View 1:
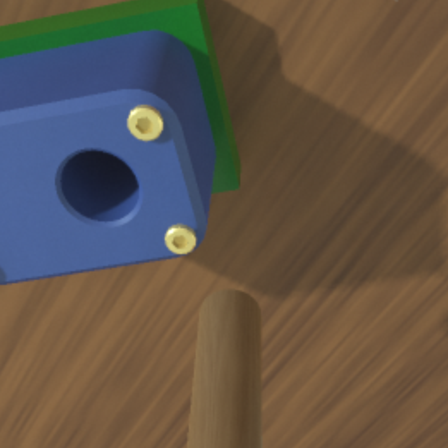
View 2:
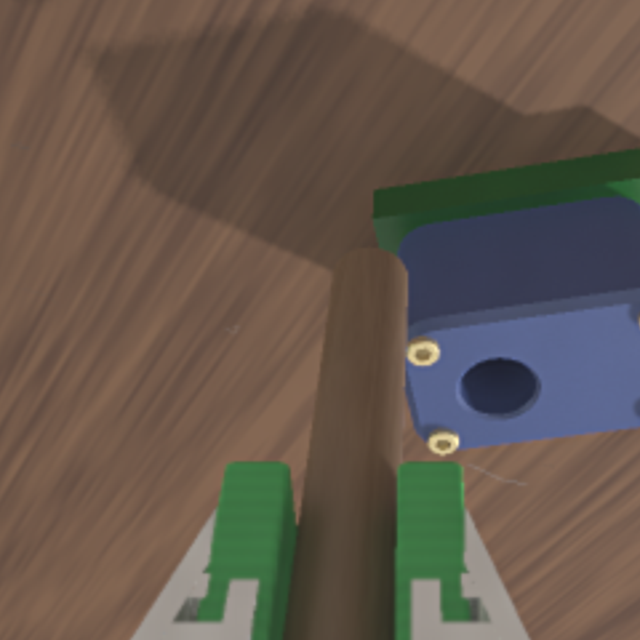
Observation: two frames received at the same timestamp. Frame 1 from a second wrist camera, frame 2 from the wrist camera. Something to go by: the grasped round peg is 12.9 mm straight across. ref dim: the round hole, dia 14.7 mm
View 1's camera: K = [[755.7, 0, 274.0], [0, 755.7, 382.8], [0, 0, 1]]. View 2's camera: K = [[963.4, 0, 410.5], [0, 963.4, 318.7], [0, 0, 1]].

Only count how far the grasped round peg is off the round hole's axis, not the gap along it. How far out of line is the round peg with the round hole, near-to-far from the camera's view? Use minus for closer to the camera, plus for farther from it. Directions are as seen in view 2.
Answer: -28.6 mm

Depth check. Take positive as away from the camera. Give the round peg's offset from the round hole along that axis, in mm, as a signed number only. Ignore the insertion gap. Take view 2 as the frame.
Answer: -28.6

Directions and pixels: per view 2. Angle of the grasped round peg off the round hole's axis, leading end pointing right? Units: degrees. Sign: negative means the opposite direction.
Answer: 1
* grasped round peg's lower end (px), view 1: (230, 314)
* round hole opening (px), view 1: (99, 189)
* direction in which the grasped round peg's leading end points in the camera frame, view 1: [-0.02, -0.67, 0.74]
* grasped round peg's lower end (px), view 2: (370, 278)
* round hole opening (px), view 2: (498, 389)
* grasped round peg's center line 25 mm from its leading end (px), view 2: (362, 376)
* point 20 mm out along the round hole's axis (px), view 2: (506, 467)
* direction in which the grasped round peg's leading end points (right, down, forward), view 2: [0.02, -0.62, 0.78]
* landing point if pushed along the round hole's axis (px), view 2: (370, 271)
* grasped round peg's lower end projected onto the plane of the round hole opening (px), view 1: (230, 308)
